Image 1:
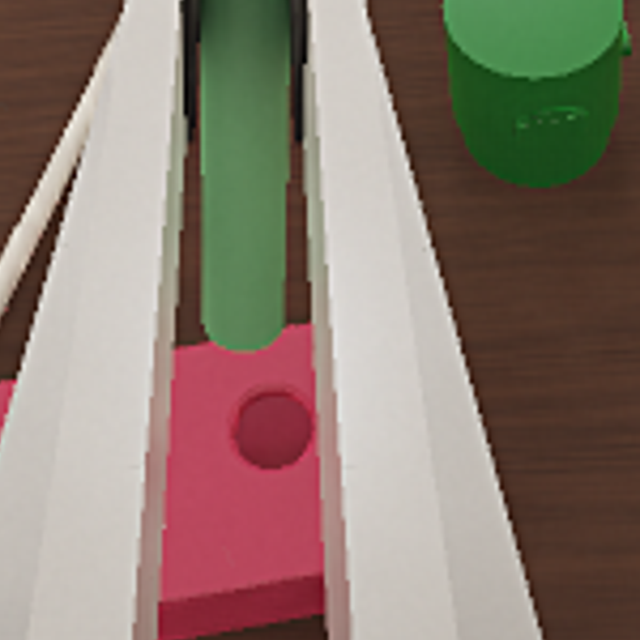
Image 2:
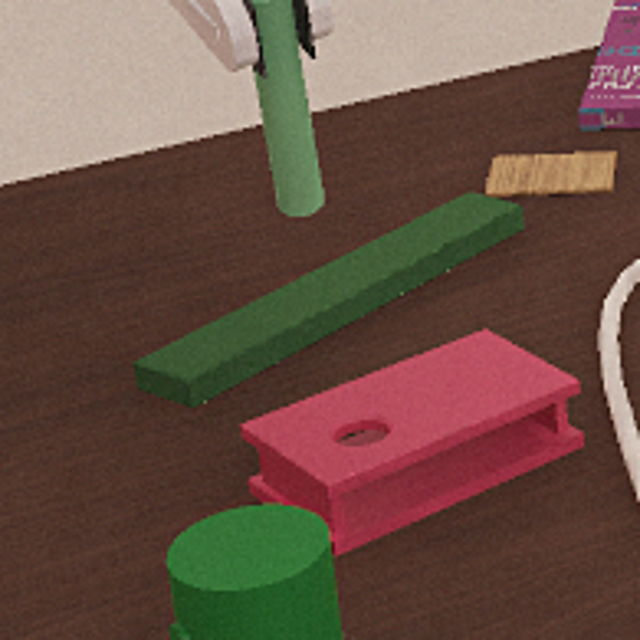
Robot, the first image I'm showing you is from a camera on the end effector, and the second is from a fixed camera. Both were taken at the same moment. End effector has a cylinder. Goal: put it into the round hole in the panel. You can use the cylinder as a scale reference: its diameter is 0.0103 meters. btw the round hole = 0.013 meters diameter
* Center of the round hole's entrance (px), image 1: x=271, y=426
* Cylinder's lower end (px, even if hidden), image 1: x=243, y=329
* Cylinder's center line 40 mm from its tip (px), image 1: x=244, y=78
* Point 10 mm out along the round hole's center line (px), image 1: x=262, y=400
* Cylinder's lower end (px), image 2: x=301, y=205
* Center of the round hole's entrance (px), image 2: x=361, y=430
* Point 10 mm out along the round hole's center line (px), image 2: x=356, y=392
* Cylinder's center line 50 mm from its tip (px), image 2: x=271, y=34
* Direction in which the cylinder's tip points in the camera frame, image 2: [-0.03, 0.75, 0.66]
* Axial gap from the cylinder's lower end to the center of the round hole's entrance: 55 mm
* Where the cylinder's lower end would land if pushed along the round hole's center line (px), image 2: x=328, y=418
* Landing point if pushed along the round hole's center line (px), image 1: x=298, y=488
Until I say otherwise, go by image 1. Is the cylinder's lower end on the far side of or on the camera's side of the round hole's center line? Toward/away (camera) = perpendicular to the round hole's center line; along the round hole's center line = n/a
Camera's side
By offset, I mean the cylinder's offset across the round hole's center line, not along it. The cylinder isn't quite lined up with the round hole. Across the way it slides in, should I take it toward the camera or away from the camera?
away
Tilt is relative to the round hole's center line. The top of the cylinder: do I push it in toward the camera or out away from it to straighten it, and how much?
In toward the camera, 15 degrees
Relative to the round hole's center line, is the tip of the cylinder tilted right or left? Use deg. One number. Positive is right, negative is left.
-14
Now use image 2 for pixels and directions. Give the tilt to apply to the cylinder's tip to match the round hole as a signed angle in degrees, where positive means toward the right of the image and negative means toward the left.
-2°
